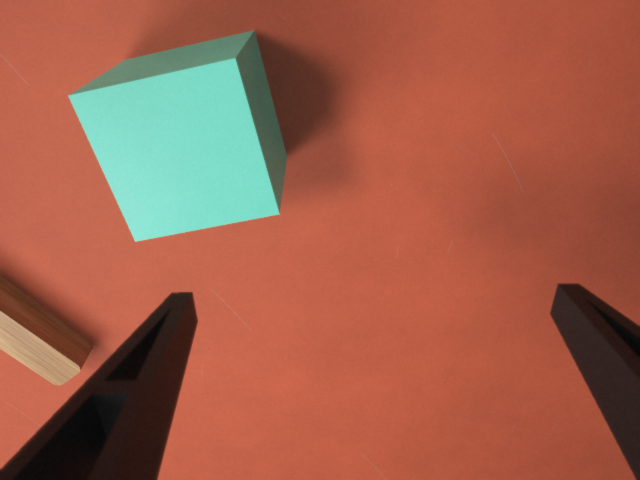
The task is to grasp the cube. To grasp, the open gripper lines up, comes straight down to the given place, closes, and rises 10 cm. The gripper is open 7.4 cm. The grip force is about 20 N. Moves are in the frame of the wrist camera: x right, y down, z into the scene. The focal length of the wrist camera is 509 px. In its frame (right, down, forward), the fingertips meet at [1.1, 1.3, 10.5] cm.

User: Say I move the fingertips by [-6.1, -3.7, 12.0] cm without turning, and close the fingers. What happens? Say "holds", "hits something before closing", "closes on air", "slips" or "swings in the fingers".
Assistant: holds
